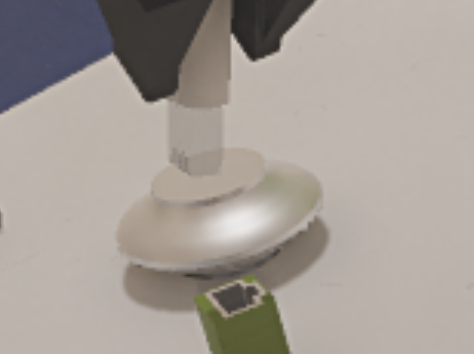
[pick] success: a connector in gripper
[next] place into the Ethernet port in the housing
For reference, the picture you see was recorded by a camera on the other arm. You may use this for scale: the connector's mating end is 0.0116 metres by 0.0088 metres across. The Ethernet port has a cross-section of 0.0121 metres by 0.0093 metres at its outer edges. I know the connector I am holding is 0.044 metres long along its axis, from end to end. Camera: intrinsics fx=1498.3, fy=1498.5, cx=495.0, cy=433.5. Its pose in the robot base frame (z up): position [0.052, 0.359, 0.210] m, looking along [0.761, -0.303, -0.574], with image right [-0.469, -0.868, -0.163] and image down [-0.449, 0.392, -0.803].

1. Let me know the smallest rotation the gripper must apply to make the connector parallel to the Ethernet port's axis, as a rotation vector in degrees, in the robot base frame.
[-17, 0, 0]
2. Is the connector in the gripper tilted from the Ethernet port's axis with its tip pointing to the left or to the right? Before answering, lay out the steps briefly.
Tip at (193, 167)
20 mm back along its center line: (194, 75)
If it were straight, that would be at (166, 80)
The difference has a component of 28.6 px to the right
At about 4.87 px/mm, that's 28.6 / 4.87 = 5.9 mm
Its top leans asin(5.9 / 20) = 17° that way, so its tip points to the left
So: left
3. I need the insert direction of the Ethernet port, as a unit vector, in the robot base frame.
[0.00, 0.00, -1.00]
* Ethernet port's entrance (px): (233, 298)
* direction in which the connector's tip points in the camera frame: [-0.11, 0.88, 0.46]
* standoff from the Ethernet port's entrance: 32.8 mm
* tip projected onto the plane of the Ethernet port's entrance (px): (233, 298)
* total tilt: 17°
